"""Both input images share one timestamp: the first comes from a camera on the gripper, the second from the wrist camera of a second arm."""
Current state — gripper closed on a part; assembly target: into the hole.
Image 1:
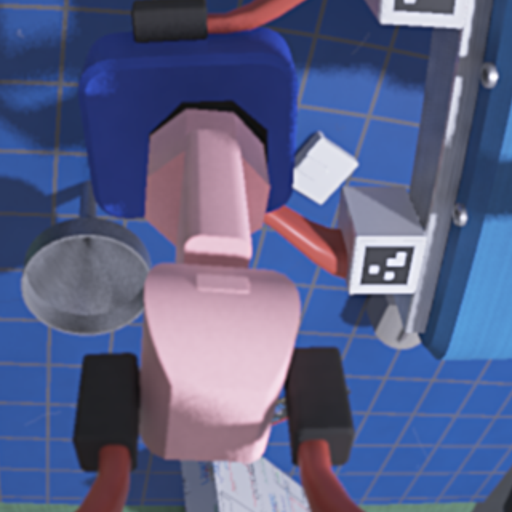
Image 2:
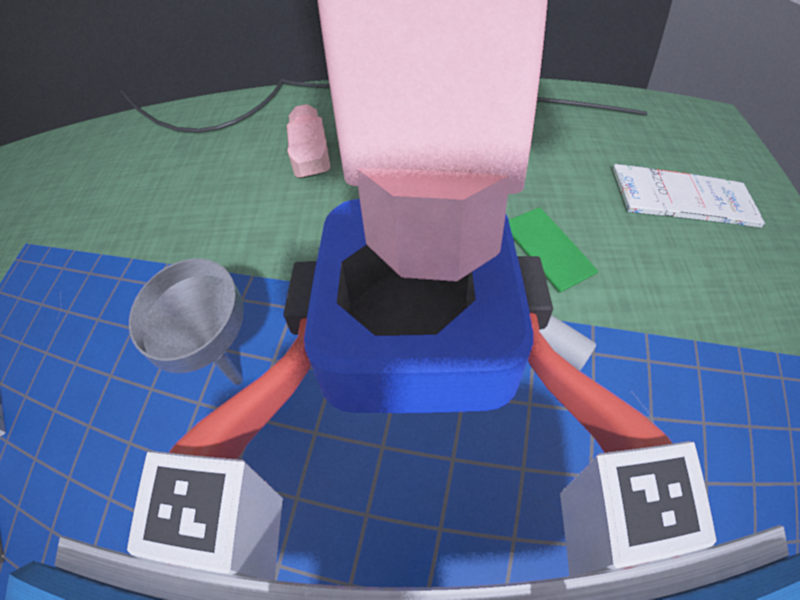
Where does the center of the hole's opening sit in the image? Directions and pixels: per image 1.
[209, 152]
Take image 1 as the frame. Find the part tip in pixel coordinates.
[204, 156]
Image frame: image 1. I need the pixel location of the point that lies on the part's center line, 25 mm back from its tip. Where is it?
[207, 237]
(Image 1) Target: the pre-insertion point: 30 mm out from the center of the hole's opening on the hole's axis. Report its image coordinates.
[213, 242]
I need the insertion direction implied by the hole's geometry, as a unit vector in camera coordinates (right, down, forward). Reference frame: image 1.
[0.01, -0.76, 0.65]
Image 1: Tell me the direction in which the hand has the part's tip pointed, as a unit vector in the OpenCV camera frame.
[0.01, -0.77, 0.64]
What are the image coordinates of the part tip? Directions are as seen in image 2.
[434, 233]
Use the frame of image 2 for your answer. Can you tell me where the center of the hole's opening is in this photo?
[405, 279]
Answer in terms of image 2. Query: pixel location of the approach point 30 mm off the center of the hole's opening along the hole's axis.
[397, 125]
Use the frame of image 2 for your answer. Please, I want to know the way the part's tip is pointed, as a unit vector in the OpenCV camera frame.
[0.05, 0.63, 0.77]
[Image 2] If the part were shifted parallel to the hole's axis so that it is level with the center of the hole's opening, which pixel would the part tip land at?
[434, 275]
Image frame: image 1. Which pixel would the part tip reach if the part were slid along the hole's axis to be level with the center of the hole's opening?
[203, 131]
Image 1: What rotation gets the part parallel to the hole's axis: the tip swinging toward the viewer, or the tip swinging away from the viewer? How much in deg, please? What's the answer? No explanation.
0°
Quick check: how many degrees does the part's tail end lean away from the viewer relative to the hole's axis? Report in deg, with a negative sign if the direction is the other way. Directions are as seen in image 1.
0
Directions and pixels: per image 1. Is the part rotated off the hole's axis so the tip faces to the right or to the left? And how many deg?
0°
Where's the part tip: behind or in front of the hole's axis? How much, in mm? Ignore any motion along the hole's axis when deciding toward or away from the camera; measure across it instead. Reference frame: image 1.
5 mm in front
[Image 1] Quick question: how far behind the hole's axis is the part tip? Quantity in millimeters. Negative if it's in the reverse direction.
-5
